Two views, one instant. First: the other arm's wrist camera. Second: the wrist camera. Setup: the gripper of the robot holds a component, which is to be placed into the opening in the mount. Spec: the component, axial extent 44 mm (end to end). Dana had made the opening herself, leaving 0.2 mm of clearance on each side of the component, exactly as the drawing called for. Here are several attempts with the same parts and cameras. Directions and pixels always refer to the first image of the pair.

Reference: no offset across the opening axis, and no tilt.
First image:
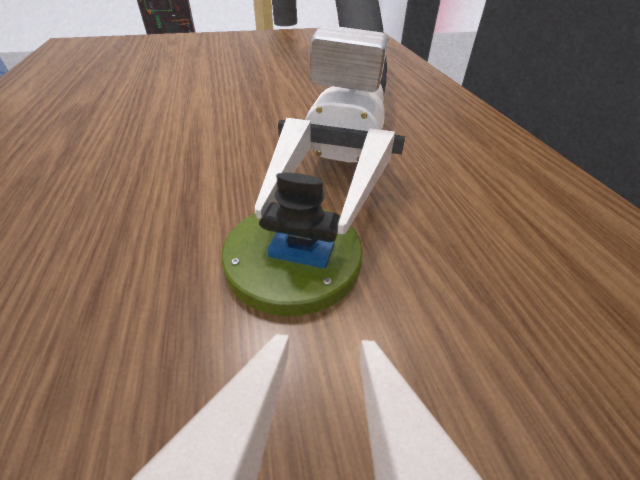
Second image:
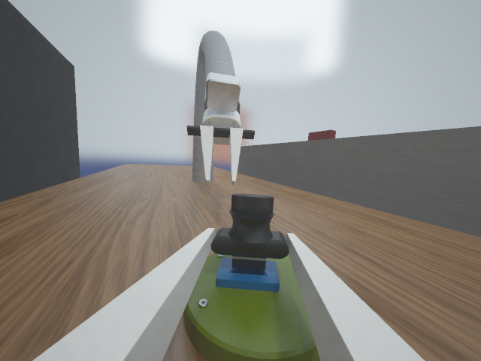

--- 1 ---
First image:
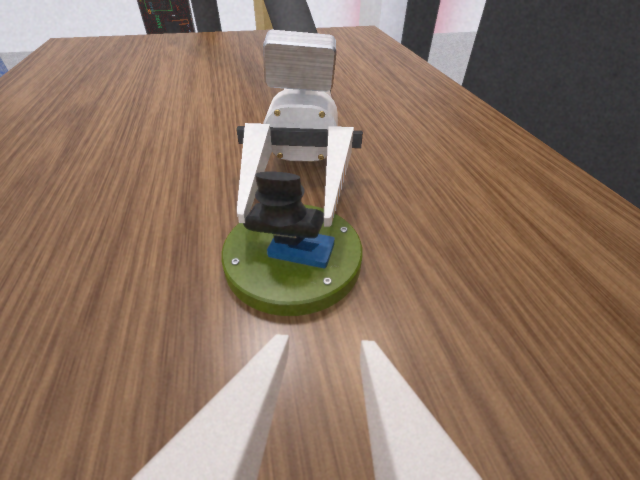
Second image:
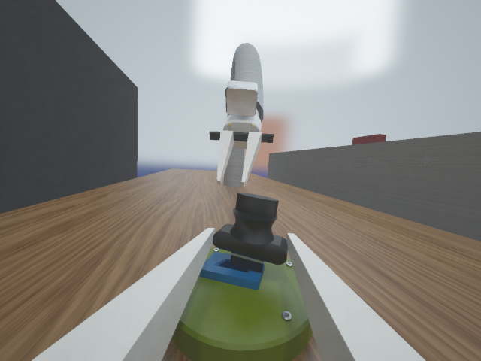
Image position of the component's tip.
[287, 240]

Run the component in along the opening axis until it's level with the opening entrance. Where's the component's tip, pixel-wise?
[287, 241]

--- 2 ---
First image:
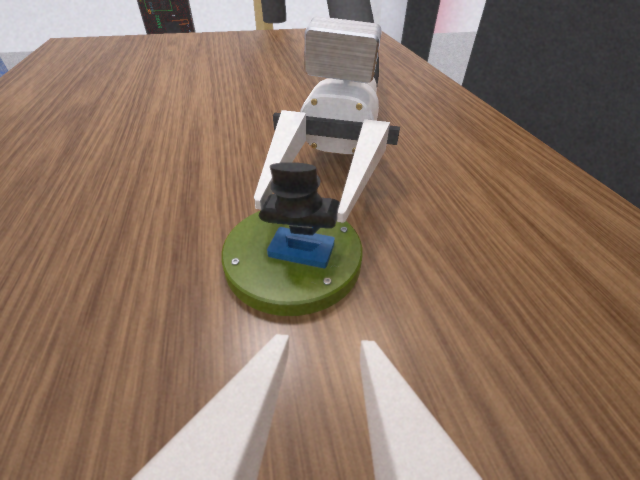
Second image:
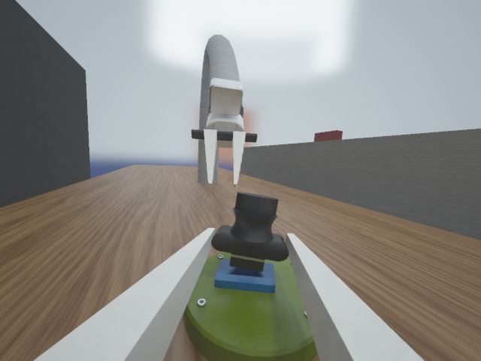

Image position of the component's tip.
[303, 230]

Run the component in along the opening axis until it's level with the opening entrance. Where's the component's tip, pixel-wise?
[303, 238]

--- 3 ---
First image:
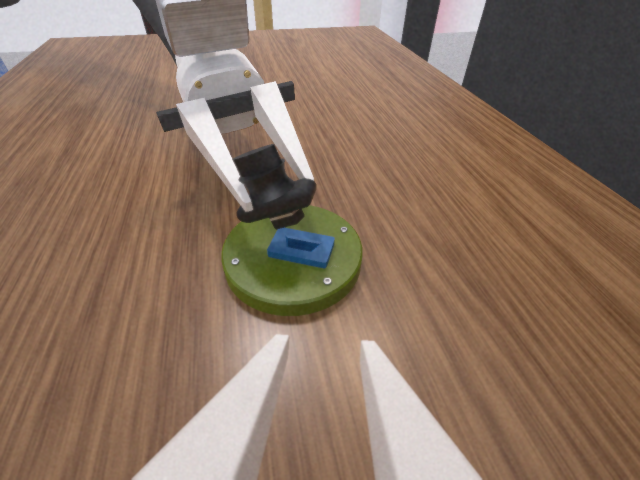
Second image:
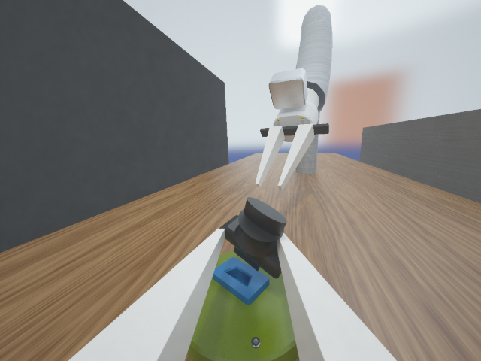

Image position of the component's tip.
[287, 223]

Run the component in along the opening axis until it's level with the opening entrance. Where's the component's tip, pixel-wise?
[289, 243]

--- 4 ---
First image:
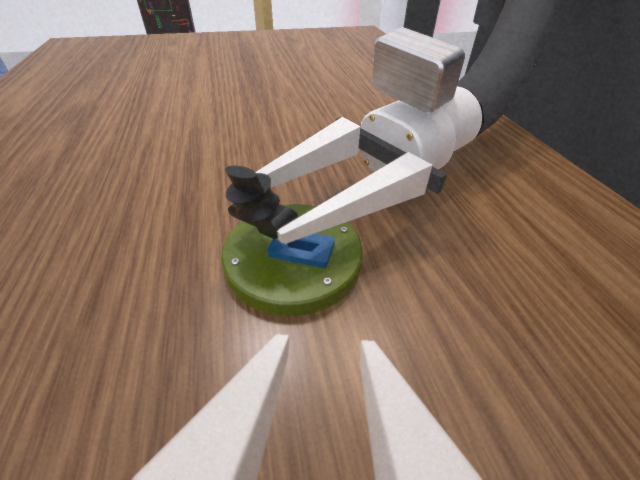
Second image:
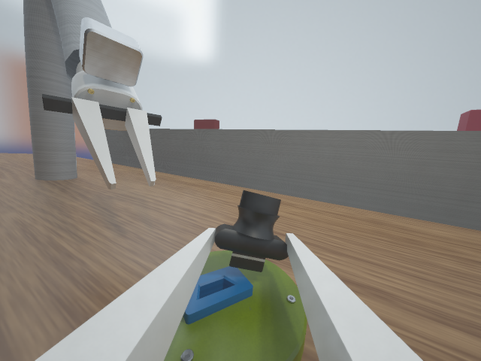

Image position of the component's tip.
[271, 232]

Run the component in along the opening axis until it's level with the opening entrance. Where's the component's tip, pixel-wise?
[271, 238]

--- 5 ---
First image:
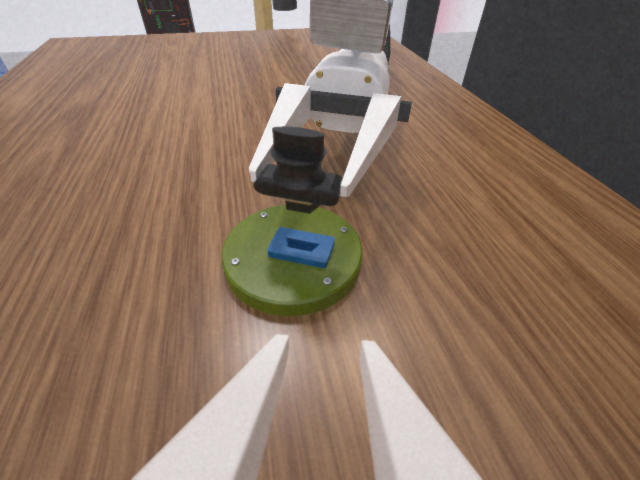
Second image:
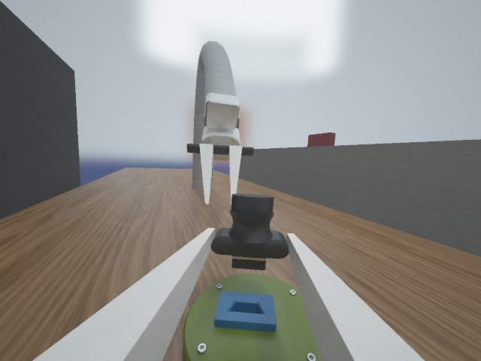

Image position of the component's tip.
[300, 207]

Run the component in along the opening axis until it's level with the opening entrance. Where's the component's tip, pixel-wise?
[301, 243]
